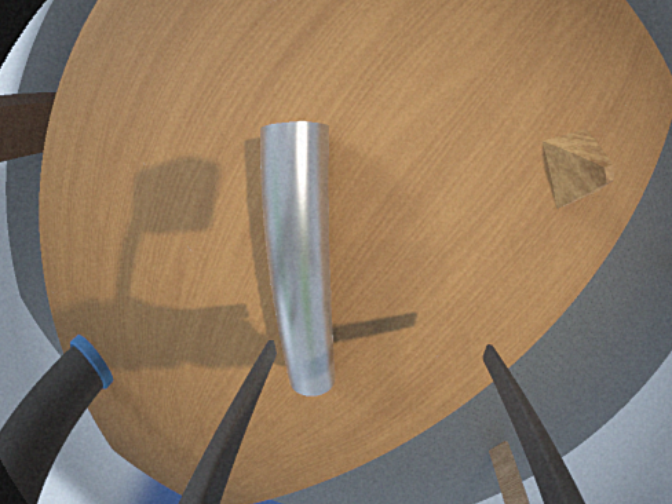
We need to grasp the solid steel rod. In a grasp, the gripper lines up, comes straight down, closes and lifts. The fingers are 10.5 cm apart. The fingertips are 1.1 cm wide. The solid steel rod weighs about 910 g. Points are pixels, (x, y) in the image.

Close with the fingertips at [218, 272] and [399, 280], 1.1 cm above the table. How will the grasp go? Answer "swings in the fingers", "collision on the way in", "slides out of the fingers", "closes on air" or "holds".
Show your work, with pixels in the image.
Way in: clear.
The fingers overlap it by 2.0 cm from their tips.
Width at the pads: 3.1 cm
Once gripped, the pads press on it head-on.
Weight: about 910 g
Center of mass: [300, 278], 0.1 cm horizontally from the middle of where it's gripped
The pads can hold that.
Answer: holds
